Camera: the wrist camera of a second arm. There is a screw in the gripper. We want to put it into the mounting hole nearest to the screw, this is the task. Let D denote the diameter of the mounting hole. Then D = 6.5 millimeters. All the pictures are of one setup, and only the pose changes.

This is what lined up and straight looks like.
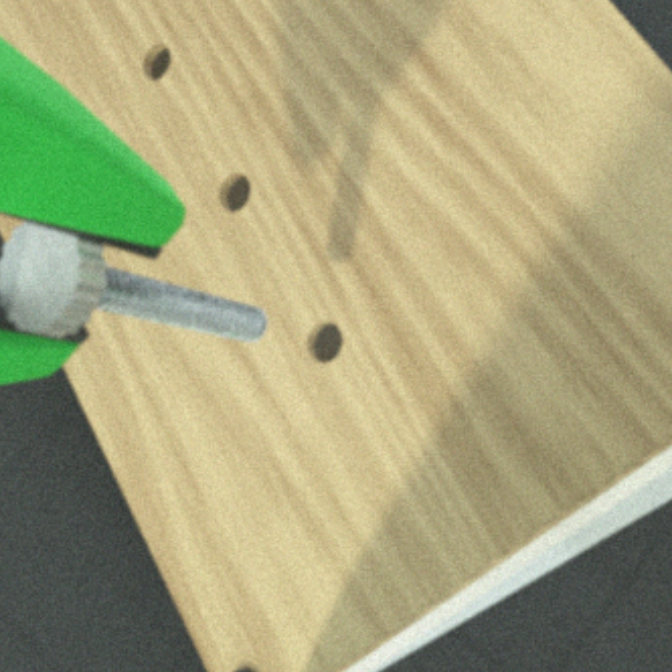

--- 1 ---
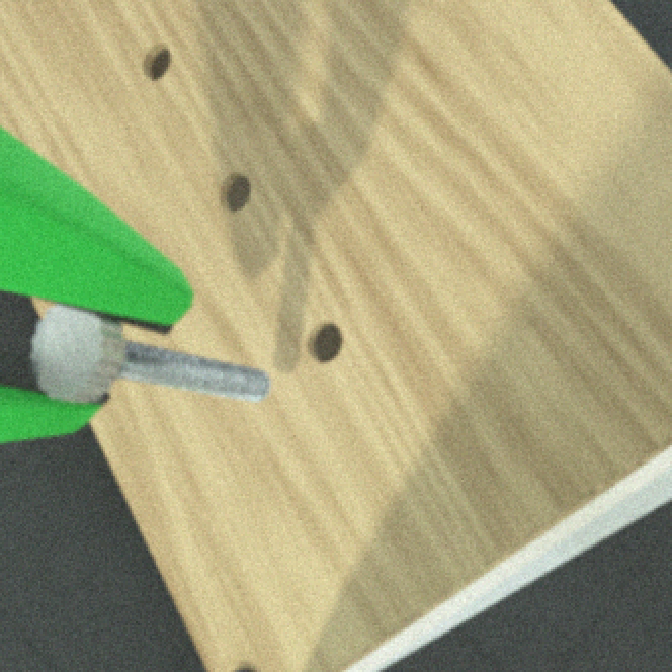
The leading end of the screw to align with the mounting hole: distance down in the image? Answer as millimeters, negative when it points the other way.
-8.3

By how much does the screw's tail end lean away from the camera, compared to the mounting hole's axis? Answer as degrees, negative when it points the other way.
+2.1

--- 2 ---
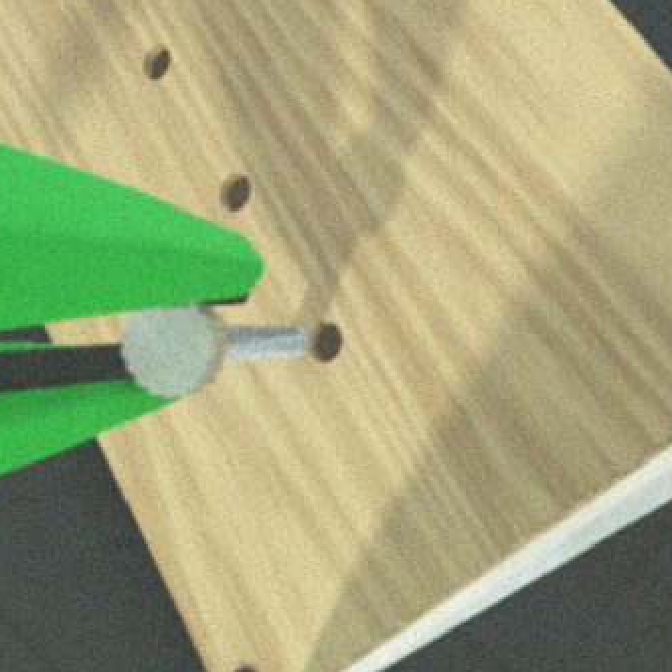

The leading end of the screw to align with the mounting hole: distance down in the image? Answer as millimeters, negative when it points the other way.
-1.1

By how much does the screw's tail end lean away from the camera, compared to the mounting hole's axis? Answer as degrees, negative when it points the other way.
-12.2

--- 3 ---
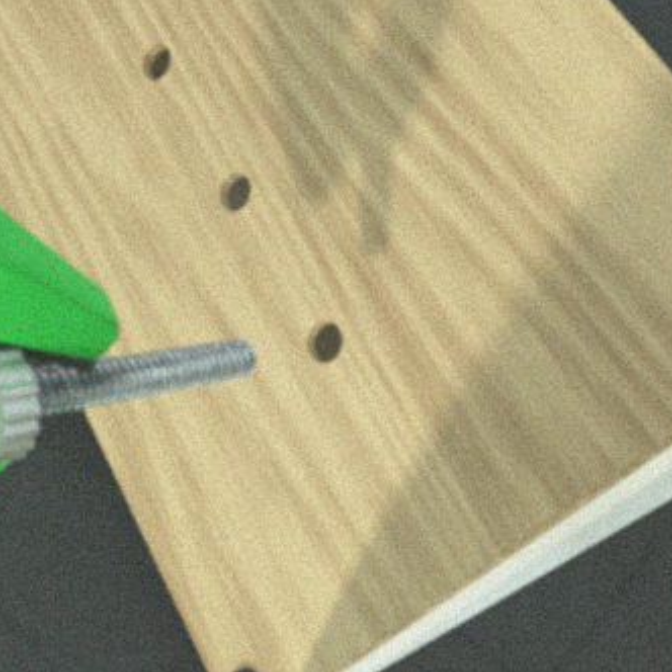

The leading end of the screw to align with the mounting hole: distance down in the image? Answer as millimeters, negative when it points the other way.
-4.4

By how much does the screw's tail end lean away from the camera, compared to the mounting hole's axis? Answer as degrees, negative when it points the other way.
+5.5

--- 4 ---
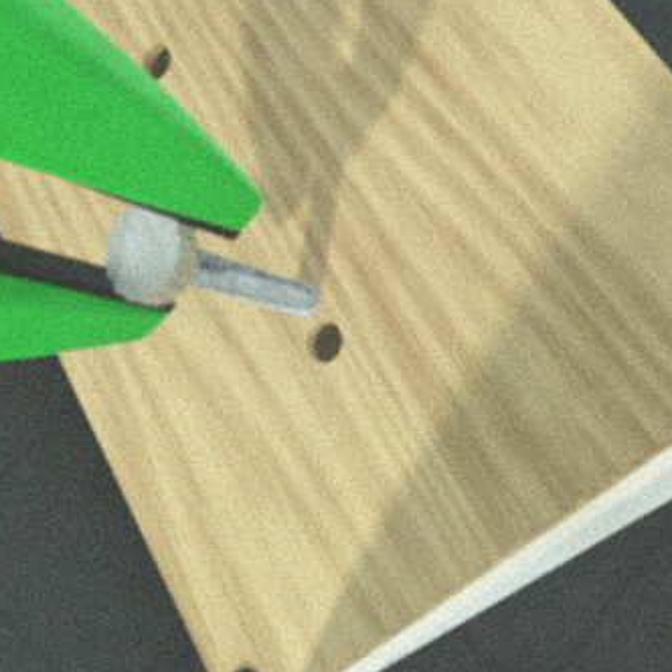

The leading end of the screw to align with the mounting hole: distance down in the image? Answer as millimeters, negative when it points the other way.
+5.2

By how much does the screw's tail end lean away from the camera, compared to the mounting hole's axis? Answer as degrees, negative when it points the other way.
-0.5

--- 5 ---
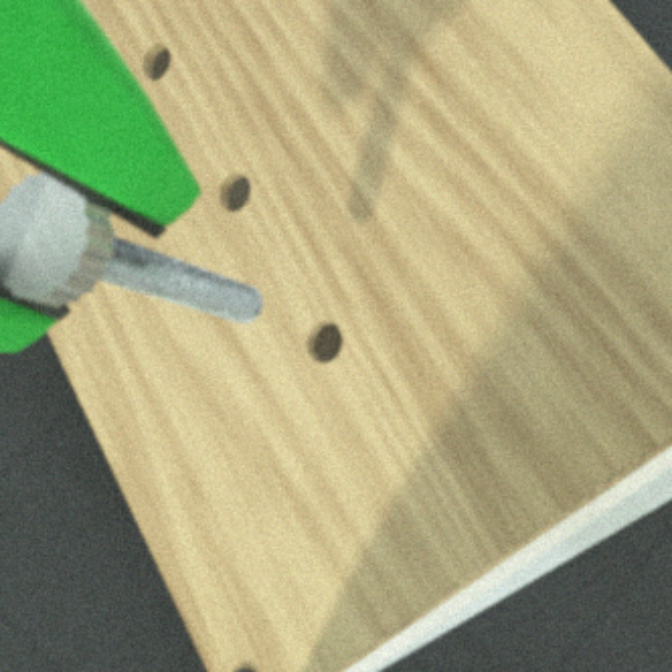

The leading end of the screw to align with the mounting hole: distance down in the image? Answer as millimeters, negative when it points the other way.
+2.3

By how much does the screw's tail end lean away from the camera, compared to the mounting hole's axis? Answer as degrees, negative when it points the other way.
-4.5

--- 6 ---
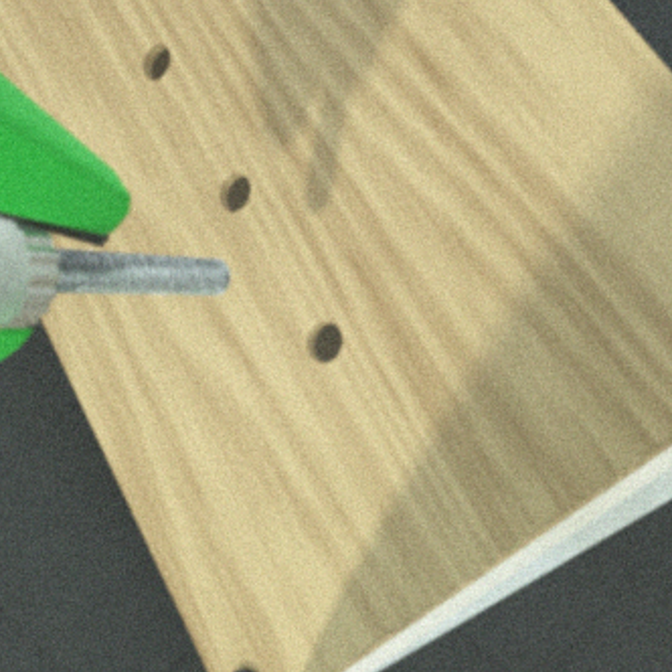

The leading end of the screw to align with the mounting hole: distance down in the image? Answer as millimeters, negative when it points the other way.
+4.9

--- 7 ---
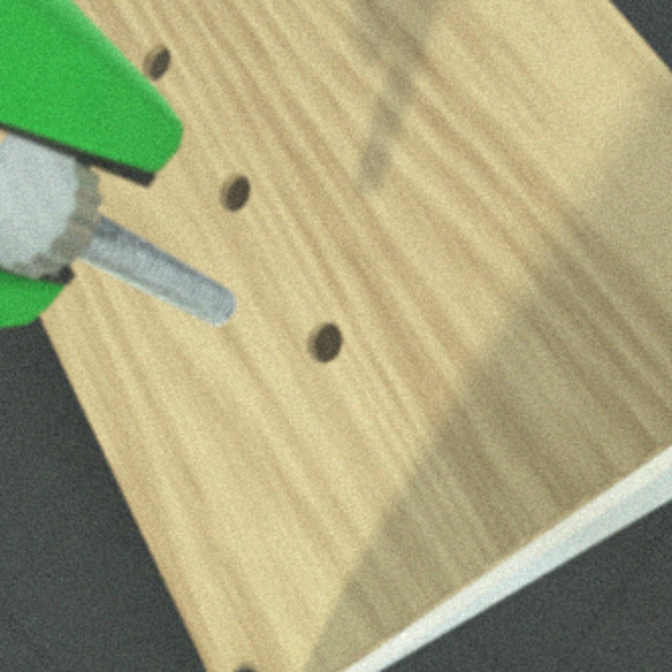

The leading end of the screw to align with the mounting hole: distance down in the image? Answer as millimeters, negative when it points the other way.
+1.2

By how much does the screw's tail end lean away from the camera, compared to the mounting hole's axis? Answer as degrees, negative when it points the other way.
-9.0
